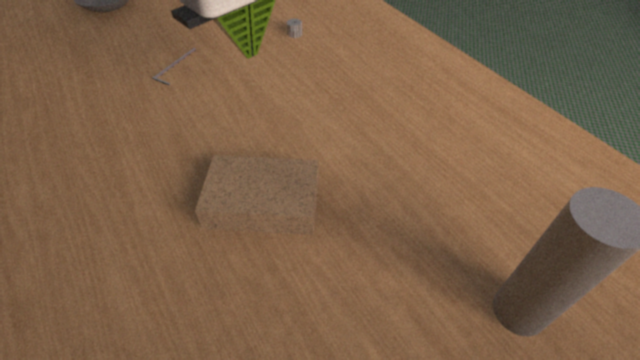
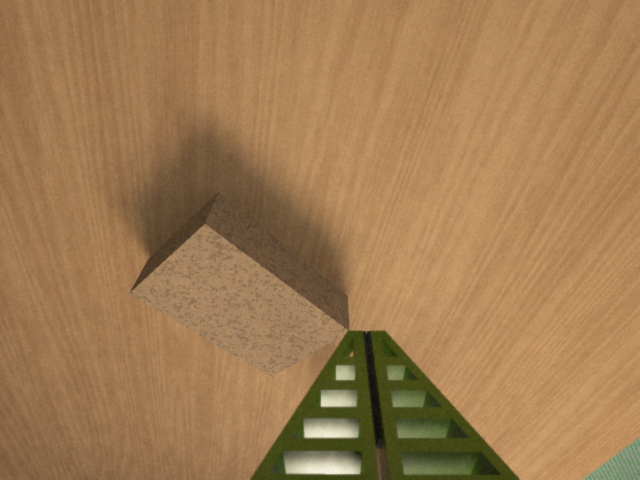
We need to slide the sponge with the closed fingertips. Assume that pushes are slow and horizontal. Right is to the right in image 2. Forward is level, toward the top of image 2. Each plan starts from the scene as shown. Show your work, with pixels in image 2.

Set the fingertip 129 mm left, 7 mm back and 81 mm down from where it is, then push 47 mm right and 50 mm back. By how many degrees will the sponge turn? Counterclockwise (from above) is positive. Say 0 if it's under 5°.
Center of mass: [247, 294]
Path: [60, 197] to [188, 280]
Looking along the push, its line passes 14 mm right of the center of mass.
Pushing on the right turns it counterclockwise.
Answer: 6

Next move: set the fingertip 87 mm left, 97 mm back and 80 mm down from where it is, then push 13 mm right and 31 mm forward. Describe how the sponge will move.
Center of mass: [247, 294]
Path: [193, 333] to [207, 294]
Looking along the push, its line passes 20 mm left of the center of mass.
Pushing on the left turns it clockwise.
Answer: It slides, and turns clockwise by about 20° (seen from above).

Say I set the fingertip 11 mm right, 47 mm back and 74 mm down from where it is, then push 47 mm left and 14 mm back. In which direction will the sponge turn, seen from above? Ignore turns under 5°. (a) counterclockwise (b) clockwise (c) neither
Center of mass: [247, 294]
Path: [369, 279] to [275, 298]
The line of the push goes through the center of mass.
That leaves almost no lever to turn it.
Answer: c
